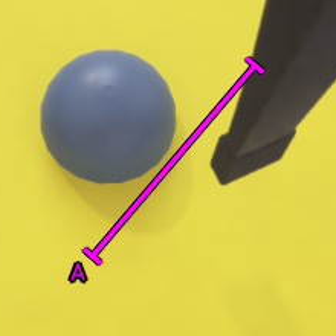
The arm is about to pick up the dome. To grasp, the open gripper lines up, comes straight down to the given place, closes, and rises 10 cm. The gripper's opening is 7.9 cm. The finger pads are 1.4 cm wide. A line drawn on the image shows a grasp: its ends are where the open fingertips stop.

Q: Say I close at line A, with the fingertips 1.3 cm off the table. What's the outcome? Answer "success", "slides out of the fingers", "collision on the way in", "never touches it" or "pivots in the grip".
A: never touches it
